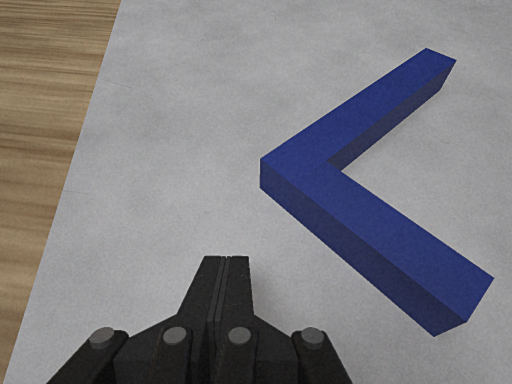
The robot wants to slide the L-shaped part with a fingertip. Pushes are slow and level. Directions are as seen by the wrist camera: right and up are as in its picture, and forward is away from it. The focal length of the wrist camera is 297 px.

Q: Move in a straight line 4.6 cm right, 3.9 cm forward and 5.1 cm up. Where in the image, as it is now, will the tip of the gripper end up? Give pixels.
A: (331, 153)

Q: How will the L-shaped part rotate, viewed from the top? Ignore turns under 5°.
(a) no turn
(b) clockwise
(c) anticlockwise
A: b
